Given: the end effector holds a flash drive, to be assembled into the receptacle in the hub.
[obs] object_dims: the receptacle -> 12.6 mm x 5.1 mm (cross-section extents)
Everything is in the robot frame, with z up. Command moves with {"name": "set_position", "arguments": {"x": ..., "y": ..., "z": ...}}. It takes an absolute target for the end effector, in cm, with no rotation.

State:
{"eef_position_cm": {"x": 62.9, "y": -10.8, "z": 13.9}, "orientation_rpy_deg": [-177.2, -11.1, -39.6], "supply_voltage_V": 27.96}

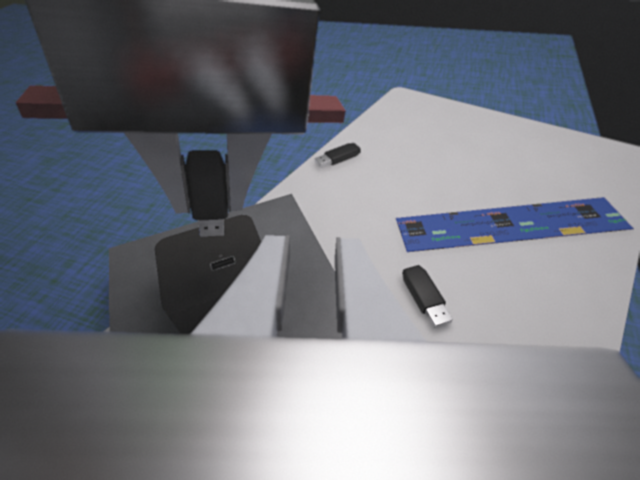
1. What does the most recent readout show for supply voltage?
27.96 V

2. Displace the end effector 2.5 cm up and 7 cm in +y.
{"name": "set_position", "arguments": {"x": 62.9, "y": -3.8, "z": 16.4}}
